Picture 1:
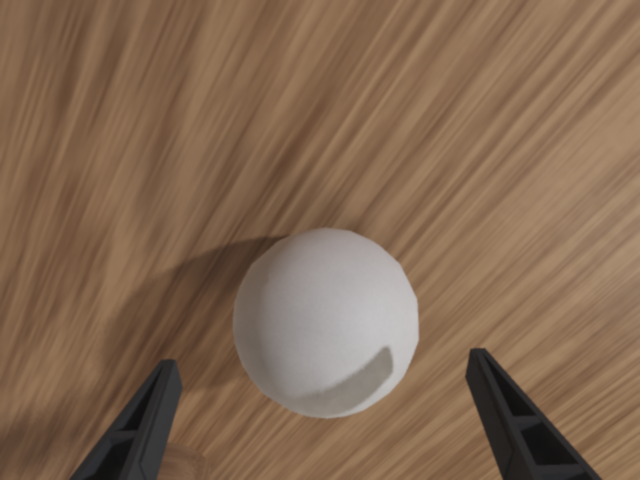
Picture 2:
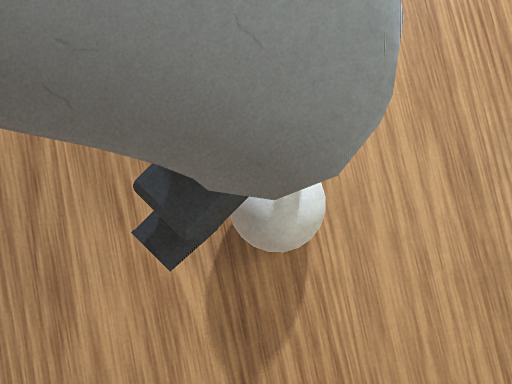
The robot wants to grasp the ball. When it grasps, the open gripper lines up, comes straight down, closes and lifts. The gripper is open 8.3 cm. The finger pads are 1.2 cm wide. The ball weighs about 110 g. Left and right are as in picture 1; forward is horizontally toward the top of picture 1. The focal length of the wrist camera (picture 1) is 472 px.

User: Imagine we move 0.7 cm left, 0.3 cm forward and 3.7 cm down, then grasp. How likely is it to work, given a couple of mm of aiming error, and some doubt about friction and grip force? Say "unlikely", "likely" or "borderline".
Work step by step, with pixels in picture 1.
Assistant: Open fingertips: (181, 287) and (417, 278)
Their height above the table: 4.2 cm
Way in: clear.
The fingers overlap it by 2.4 cm from their tips.
They meet a corner or a slope.
That's too steep for friction to hold.
Answer: unlikely
